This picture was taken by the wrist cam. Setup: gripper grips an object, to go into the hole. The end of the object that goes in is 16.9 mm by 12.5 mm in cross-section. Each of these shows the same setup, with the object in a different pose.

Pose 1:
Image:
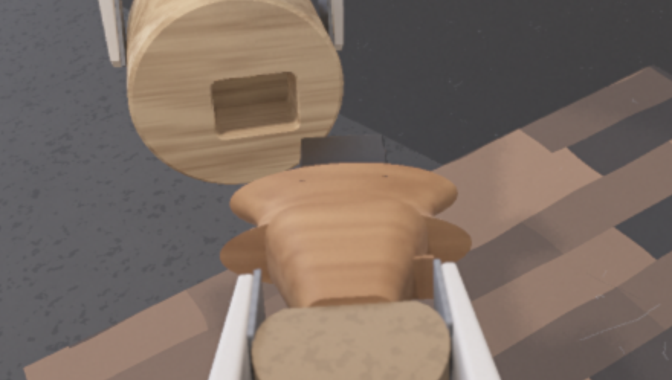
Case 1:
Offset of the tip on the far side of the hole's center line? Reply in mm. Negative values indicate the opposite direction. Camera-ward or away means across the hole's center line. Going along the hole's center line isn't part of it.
3.8

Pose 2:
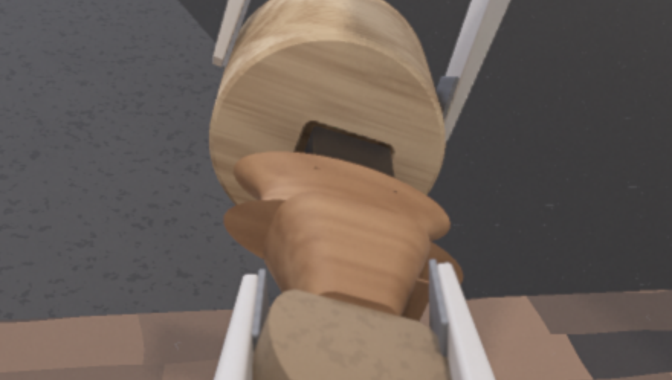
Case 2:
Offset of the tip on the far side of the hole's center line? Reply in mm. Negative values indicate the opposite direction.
-0.8

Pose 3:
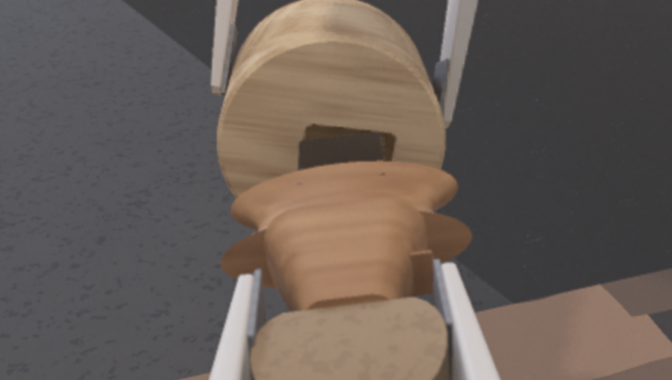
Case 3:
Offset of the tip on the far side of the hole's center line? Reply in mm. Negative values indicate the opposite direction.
-2.5

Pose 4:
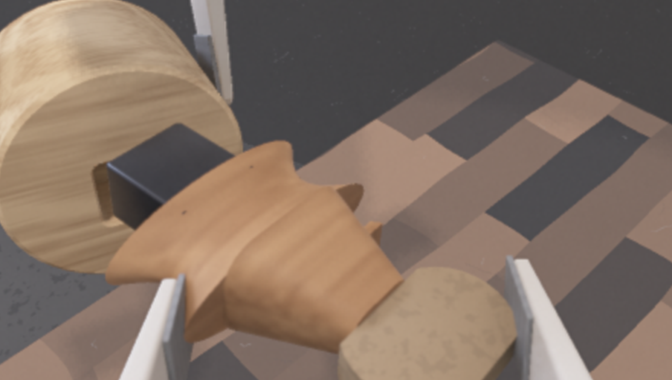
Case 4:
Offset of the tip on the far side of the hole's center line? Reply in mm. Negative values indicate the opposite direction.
-13.6

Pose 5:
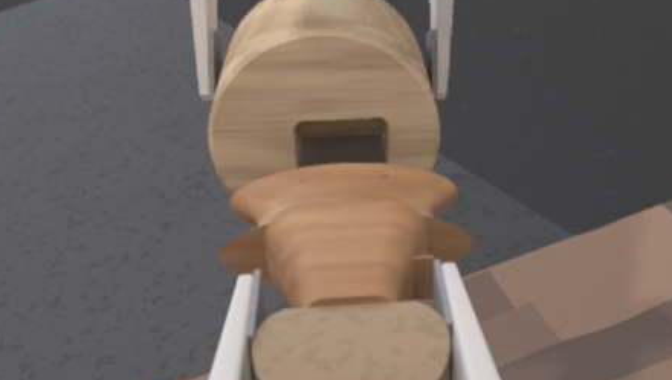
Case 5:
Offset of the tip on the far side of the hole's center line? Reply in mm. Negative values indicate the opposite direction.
0.0

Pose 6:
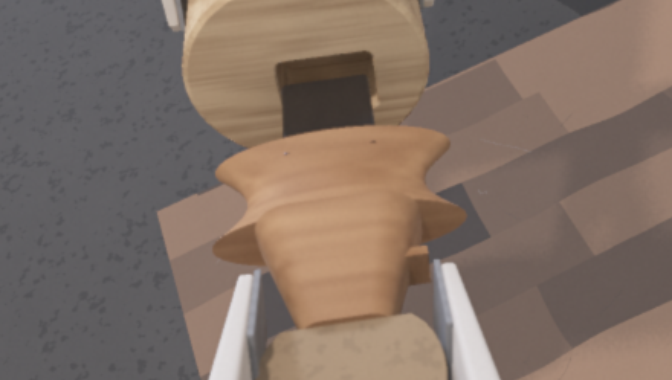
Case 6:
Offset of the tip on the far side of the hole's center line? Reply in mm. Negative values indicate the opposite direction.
0.2

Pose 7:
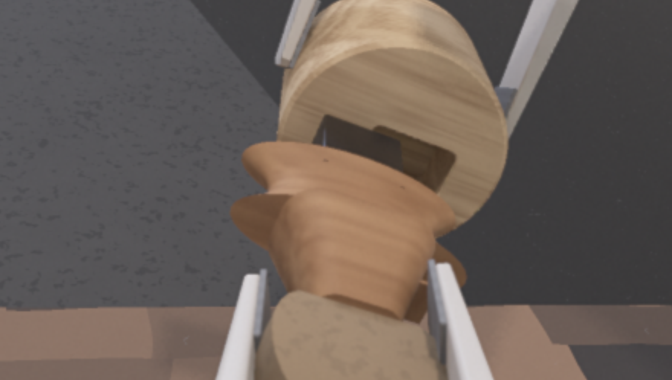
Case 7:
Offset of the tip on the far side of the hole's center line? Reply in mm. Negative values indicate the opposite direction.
-6.5

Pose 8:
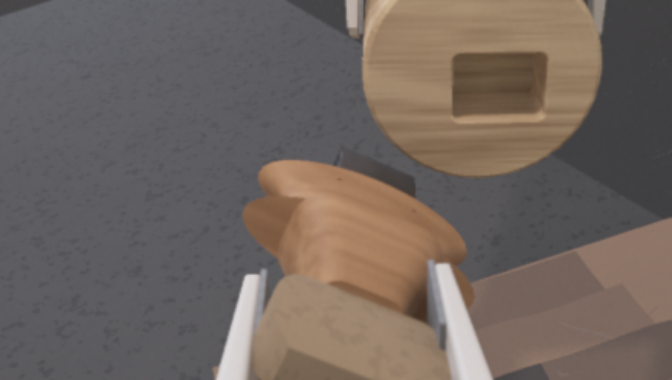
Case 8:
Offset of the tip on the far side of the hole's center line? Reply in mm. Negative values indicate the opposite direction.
17.1
